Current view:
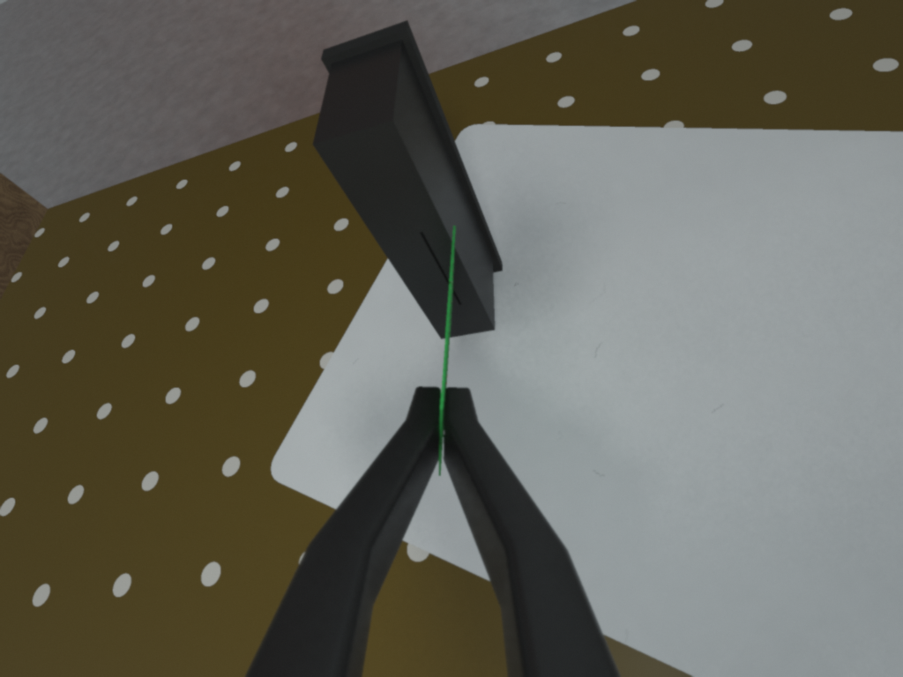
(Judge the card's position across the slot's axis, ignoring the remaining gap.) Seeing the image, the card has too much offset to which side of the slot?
The right

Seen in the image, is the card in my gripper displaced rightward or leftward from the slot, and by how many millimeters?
Rightward, 4.5 mm

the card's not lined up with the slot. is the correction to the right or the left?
to the left

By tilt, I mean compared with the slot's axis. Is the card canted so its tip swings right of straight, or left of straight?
Right

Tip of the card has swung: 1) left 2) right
2

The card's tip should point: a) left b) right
a

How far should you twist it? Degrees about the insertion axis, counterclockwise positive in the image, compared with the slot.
+20.1

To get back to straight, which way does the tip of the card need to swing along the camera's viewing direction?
Toward the camera

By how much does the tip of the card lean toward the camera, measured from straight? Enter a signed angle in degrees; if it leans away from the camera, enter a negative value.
-4.5°

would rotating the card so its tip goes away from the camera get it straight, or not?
no

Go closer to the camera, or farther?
Farther.

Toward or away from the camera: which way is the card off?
Toward the camera

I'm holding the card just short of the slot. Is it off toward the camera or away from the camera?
It's off toward the camera.
